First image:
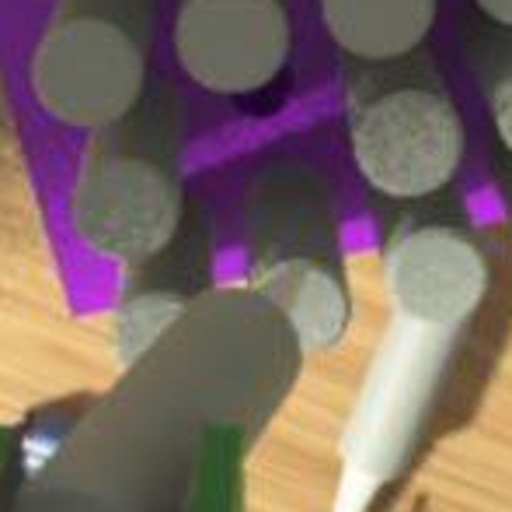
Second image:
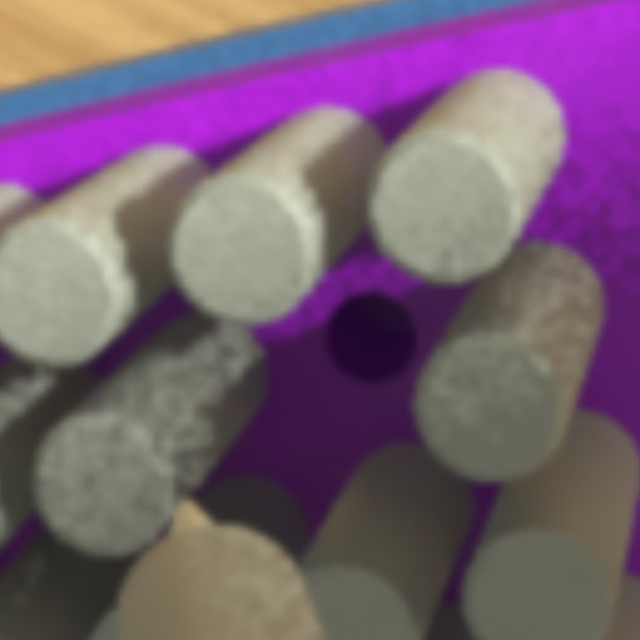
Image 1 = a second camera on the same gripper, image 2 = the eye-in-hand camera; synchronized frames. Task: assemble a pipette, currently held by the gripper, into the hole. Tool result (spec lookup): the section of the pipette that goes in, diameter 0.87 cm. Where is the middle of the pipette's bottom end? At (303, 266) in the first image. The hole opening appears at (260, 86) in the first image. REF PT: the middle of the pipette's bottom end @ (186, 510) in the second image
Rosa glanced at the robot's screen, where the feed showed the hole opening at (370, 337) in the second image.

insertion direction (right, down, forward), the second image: [0.07, -0.30, 0.95]
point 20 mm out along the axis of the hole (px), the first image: (263, 123)
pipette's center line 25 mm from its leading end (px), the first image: (238, 348)
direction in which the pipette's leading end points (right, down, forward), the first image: [0.25, -0.34, 0.91]

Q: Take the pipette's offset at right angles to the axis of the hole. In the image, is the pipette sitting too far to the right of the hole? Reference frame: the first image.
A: Yes
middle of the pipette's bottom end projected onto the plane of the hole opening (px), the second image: (337, 319)

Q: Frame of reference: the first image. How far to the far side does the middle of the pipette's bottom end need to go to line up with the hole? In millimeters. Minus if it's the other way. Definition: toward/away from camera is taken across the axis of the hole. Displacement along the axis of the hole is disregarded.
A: -2.4

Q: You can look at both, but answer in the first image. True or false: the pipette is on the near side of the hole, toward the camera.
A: False
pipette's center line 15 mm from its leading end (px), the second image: (201, 569)

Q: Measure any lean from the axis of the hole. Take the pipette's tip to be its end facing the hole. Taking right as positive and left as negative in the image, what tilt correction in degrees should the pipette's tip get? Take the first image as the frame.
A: -18°

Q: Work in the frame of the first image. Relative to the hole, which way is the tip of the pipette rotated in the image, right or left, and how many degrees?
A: Right, 18 degrees

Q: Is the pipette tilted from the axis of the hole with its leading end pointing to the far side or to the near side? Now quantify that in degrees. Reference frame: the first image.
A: 2° to the far side
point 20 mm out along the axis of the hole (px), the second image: (338, 382)
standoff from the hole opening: 70.9 mm
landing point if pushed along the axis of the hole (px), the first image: (284, 99)
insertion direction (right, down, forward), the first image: [-0.07, -0.37, 0.93]
